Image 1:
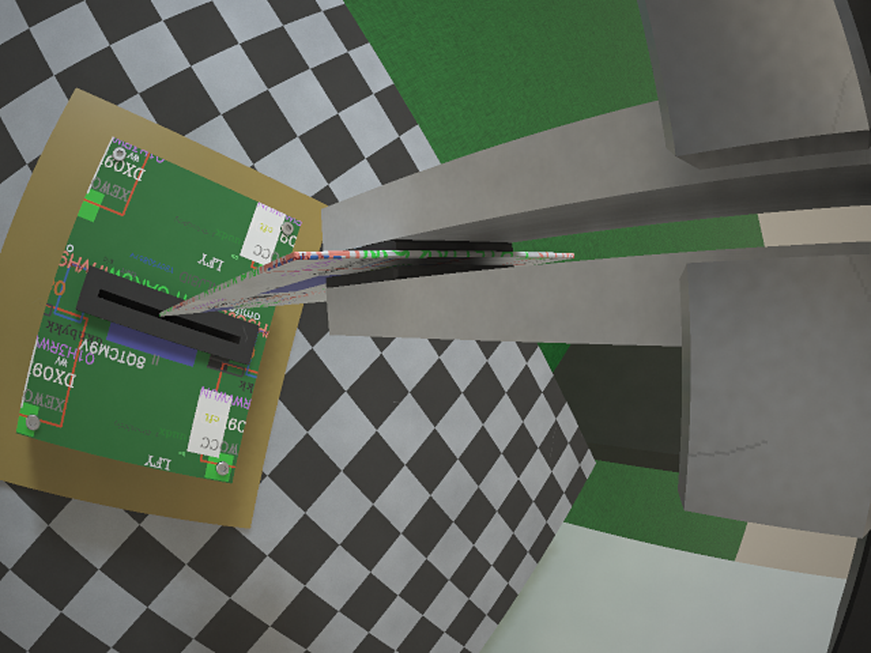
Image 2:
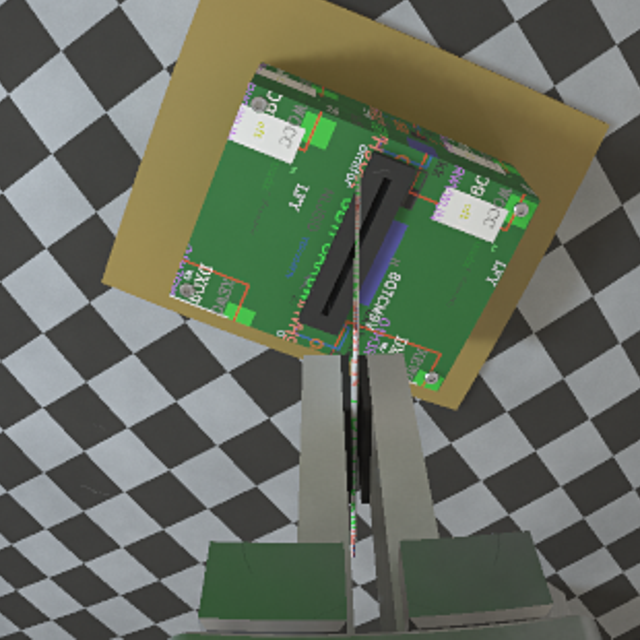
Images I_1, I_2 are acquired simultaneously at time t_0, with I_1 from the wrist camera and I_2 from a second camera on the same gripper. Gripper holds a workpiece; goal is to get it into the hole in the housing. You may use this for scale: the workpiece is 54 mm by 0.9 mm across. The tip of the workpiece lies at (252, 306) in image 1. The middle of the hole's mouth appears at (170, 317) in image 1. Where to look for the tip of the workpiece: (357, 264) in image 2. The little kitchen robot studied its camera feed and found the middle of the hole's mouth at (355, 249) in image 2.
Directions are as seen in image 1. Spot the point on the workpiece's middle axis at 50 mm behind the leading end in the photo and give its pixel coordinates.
(340, 284)

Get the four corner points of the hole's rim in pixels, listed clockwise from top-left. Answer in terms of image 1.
(99, 288), (240, 336), (238, 344), (97, 296)

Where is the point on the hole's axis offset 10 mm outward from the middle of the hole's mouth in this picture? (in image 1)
(176, 317)

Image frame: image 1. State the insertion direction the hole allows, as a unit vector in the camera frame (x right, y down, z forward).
[-0.66, 0.01, 0.75]

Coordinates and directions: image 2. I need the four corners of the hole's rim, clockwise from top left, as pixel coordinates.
(383, 176), (391, 180), (328, 316), (320, 314)

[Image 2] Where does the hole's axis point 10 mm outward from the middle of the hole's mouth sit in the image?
(356, 261)

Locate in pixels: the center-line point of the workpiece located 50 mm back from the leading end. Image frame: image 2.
(356, 356)

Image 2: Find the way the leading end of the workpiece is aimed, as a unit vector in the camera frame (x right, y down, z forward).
[0.04, -0.26, 0.96]

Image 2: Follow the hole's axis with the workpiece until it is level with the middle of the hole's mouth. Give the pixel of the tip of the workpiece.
(353, 208)

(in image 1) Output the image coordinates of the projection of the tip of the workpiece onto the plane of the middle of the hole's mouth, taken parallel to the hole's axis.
(210, 312)

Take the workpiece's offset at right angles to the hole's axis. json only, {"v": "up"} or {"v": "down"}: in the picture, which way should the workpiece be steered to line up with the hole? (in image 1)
{"v": "down"}

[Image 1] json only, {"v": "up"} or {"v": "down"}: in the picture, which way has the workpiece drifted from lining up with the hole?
{"v": "up"}

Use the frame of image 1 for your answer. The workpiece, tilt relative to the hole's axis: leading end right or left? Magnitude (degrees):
0°

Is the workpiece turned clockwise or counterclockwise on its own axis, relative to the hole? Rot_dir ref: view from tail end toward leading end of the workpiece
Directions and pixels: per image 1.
Counterclockwise

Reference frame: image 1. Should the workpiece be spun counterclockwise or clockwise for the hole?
Clockwise

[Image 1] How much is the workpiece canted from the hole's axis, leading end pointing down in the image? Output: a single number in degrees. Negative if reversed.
2

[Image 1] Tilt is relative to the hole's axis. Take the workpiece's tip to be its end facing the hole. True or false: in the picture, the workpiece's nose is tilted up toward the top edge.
False

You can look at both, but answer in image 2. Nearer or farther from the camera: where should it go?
farther

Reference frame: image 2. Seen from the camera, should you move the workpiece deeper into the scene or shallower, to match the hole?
Deeper
